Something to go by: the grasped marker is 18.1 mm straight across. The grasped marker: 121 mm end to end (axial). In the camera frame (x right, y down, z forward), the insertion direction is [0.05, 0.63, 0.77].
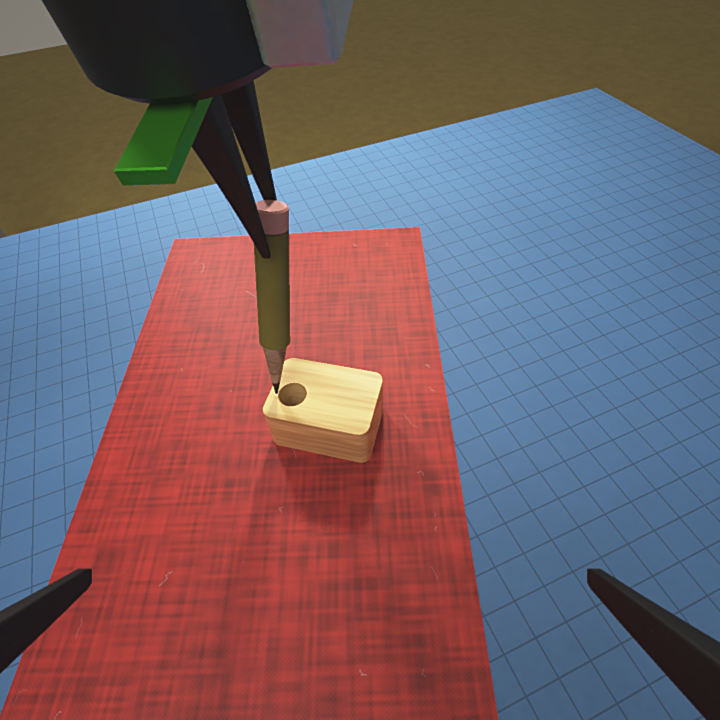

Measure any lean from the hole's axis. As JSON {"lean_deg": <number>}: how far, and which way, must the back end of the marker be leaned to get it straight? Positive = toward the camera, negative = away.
{"lean_deg": 11}

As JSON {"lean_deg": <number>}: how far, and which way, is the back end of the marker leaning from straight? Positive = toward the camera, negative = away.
{"lean_deg": -11}

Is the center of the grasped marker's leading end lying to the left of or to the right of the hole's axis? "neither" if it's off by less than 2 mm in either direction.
Left

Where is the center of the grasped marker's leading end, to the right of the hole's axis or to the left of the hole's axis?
Left

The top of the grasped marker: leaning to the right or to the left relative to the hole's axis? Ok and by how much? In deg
Right, 11 degrees

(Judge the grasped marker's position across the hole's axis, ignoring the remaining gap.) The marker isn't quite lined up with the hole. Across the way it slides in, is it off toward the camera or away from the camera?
away

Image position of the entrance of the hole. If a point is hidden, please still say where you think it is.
[292, 394]

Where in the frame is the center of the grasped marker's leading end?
[276, 393]

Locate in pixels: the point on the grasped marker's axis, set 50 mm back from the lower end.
[274, 327]

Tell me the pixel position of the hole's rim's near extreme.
[295, 405]

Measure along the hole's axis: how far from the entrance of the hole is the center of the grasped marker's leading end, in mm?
2 mm

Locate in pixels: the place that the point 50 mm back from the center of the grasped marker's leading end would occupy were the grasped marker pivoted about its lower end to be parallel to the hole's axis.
[260, 341]

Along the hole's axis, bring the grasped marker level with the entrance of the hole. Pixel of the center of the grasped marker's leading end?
[276, 394]
